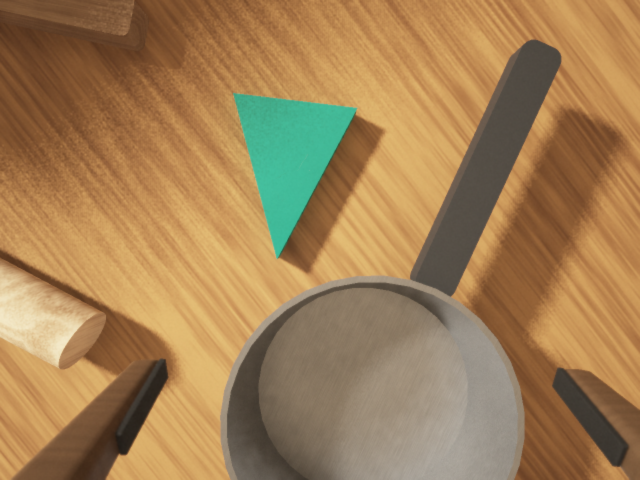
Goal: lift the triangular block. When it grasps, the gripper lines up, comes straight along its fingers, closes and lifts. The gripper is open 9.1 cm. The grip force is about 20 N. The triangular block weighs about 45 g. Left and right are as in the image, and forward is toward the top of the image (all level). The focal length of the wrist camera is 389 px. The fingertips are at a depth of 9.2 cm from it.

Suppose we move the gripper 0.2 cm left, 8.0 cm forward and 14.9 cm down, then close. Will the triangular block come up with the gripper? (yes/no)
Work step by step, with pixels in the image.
Open fingertips: (259, 152) and (407, 155)
Their height above the table: 0.8 cm
Way in: a finger hits the triangular block at (255, 158).
Answer: no

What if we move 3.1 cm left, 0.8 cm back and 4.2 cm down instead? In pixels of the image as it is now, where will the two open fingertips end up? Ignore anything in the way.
(127, 346) and (391, 352)

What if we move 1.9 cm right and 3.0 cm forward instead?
(247, 238) and (638, 247)

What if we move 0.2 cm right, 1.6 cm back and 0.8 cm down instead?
(188, 417) and (542, 425)

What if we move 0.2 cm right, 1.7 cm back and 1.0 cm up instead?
(158, 464) and (590, 474)
